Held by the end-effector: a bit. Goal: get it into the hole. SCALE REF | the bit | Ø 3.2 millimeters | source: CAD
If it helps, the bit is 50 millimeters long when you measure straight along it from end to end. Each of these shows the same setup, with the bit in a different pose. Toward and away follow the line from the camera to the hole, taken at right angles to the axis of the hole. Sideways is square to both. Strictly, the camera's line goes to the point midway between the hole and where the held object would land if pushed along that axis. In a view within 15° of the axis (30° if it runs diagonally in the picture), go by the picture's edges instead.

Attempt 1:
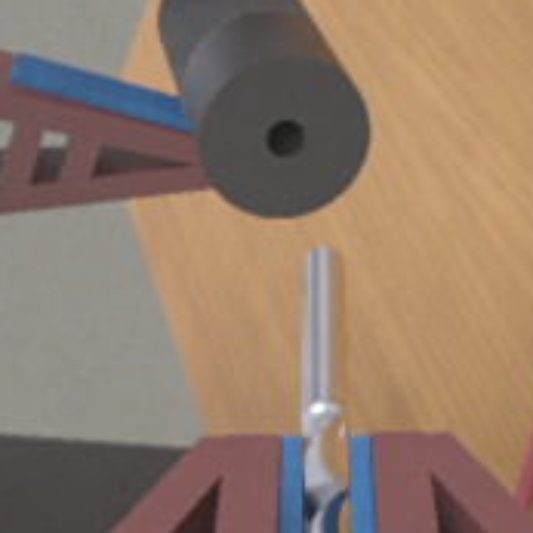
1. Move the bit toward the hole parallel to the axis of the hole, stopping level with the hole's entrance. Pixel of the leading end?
(269, 141)
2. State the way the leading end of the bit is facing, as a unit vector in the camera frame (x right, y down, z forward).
[-0.01, -0.31, 0.95]

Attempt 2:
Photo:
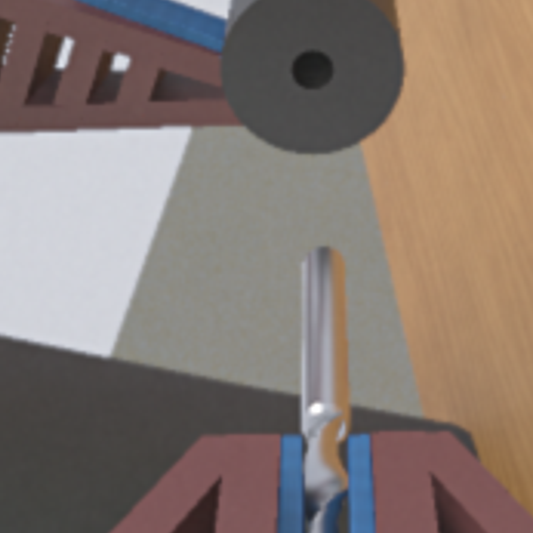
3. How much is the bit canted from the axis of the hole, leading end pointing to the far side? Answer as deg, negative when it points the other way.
0
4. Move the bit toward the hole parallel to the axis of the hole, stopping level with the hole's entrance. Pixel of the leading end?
(323, 158)
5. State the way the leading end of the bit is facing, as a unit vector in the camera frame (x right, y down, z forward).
[-0.01, -0.31, 0.95]

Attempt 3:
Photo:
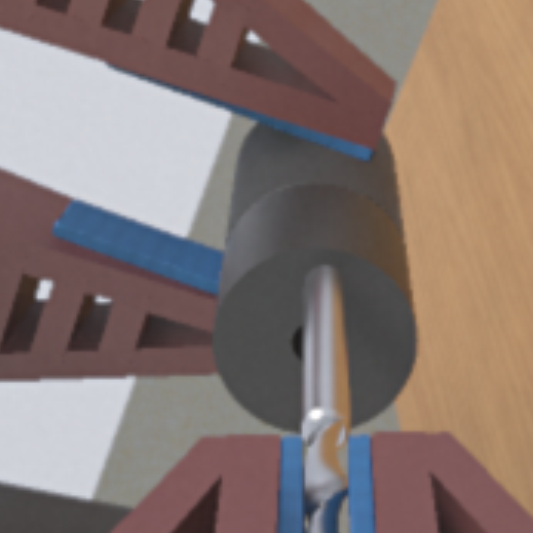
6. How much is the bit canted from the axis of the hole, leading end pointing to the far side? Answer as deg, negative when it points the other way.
0
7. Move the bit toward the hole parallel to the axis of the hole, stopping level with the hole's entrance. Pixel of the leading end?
(324, 281)
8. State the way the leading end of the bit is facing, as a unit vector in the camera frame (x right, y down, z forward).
[-0.01, -0.26, 0.97]

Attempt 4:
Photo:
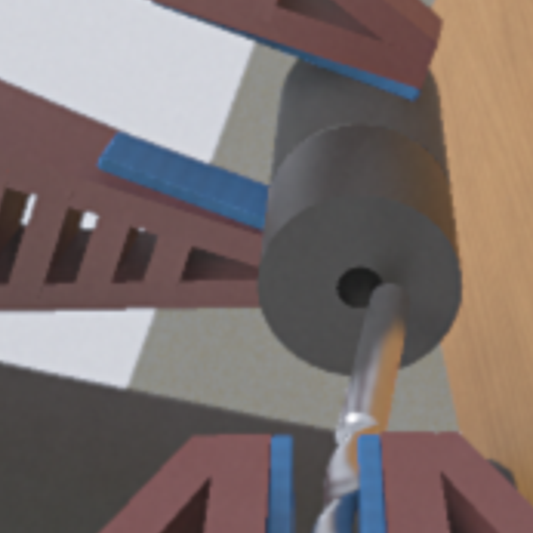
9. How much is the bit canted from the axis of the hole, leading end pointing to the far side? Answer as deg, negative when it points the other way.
+7
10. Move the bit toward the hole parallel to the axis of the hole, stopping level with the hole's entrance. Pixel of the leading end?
(390, 289)
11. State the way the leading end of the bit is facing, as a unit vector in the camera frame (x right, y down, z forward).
[0.12, -0.21, 0.97]

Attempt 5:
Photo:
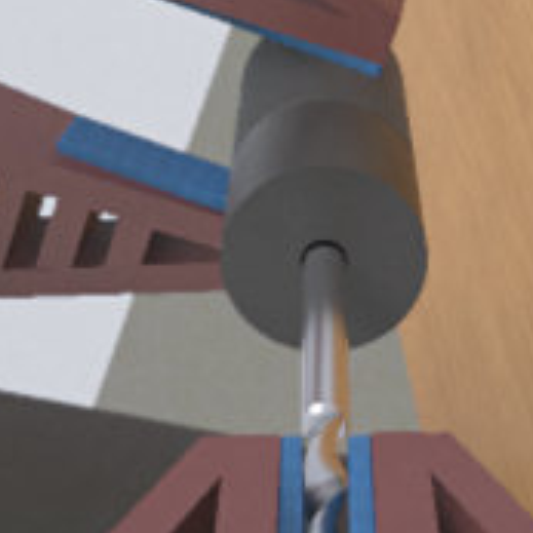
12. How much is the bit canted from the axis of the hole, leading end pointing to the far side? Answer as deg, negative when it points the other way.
0
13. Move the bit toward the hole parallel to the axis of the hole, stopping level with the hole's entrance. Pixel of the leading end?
(324, 261)
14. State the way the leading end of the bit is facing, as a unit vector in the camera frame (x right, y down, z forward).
[-0.01, -0.31, 0.95]

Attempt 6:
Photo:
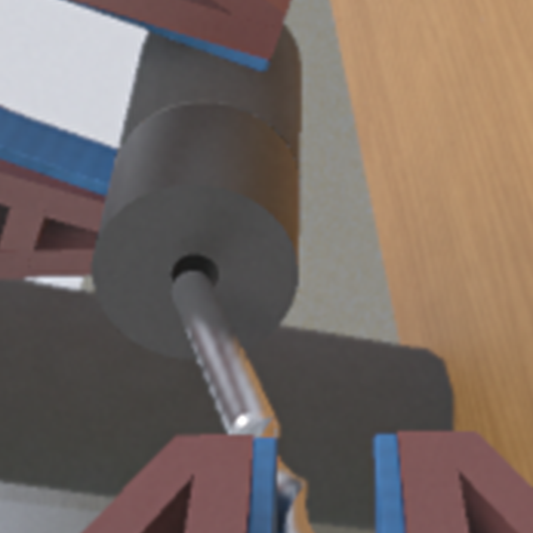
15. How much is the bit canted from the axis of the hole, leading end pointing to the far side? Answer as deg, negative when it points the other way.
+11
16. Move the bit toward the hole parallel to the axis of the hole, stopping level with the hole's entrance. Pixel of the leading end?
(192, 274)
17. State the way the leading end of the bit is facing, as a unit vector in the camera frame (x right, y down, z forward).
[-0.27, -0.25, 0.93]

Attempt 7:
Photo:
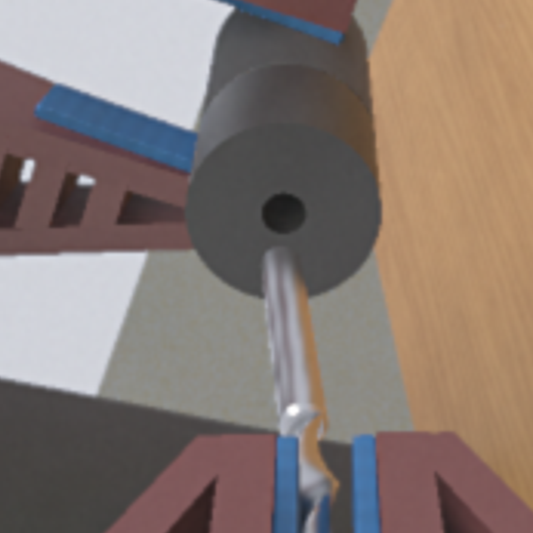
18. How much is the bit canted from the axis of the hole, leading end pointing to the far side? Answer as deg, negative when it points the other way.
0
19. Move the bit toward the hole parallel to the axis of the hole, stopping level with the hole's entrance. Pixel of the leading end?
(283, 215)
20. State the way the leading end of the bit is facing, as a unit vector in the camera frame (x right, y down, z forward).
[-0.10, -0.31, 0.94]

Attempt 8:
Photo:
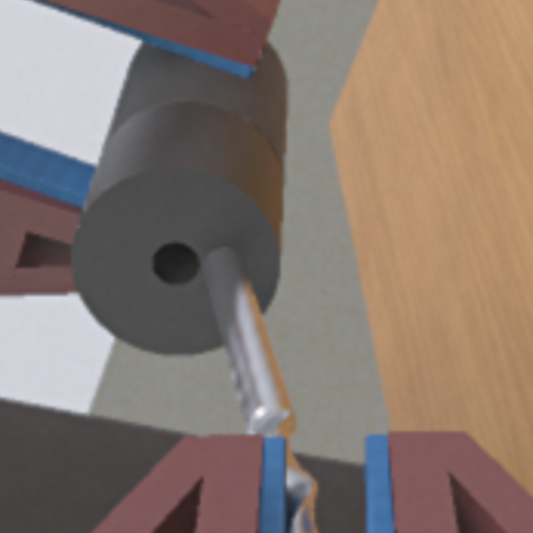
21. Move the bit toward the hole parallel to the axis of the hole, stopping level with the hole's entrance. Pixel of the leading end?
(223, 261)
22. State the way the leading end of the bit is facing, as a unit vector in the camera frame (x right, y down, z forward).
[-0.21, -0.31, 0.93]
